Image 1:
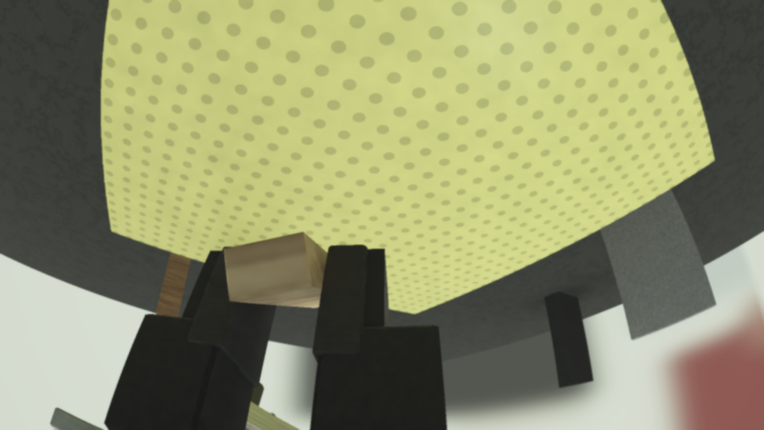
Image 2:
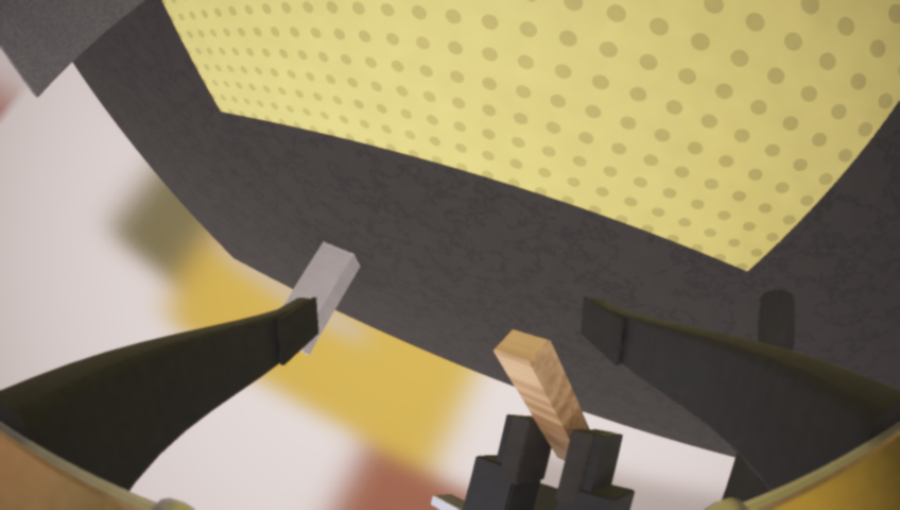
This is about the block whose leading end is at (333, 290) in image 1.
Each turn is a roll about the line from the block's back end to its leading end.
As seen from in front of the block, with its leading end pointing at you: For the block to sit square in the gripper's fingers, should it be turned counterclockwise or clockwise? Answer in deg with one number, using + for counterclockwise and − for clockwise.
10.8
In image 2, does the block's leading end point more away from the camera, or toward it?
toward
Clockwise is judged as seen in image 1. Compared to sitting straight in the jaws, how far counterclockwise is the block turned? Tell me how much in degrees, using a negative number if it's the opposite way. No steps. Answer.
10.8
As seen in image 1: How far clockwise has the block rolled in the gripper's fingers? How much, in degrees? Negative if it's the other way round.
-10.8
